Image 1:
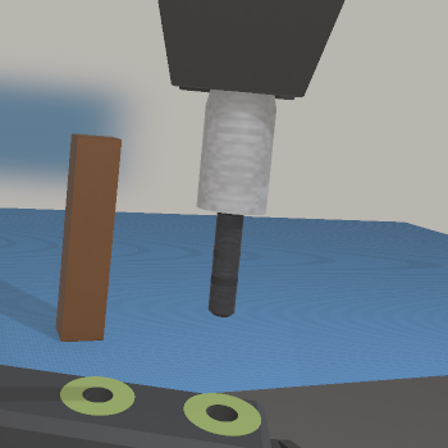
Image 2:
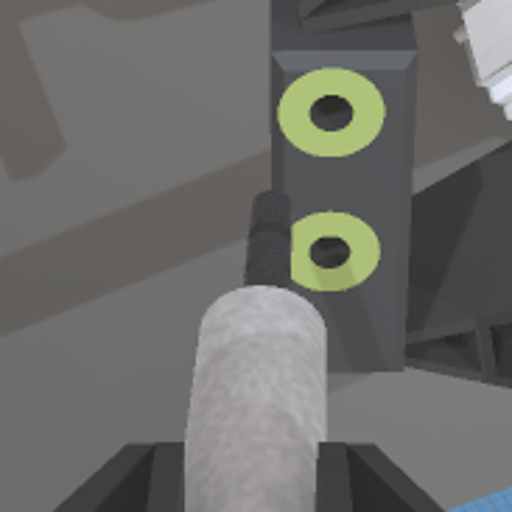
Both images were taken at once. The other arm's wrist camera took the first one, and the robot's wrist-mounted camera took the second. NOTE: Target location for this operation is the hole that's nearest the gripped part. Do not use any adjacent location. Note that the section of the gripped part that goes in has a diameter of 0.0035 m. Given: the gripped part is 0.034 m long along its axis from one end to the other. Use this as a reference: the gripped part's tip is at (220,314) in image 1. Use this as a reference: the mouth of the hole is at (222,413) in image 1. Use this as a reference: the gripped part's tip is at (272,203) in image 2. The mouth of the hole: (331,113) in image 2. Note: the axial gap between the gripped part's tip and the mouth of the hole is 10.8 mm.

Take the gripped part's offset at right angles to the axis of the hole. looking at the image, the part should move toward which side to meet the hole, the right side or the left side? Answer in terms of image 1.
the right side
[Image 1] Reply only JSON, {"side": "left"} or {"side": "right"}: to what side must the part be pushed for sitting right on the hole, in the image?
{"side": "right"}
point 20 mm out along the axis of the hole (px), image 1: (237,257)
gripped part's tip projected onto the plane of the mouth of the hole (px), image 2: (273,123)
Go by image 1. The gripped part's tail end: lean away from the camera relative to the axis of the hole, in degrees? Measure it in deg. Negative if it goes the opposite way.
2
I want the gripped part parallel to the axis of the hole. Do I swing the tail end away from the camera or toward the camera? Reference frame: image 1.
toward
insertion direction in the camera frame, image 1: [-0.07, 0.99, 0.11]
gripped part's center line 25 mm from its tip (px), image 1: (239,125)
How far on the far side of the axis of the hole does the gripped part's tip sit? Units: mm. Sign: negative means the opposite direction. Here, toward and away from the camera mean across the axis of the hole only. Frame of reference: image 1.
5.2
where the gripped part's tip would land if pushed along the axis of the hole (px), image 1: (213,391)
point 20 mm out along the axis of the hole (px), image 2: (342,273)
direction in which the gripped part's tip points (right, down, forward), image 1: [-0.08, 0.99, 0.07]
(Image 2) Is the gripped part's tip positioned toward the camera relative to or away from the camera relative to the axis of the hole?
away
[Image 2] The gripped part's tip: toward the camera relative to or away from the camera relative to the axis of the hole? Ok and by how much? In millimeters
away, 0.9 mm
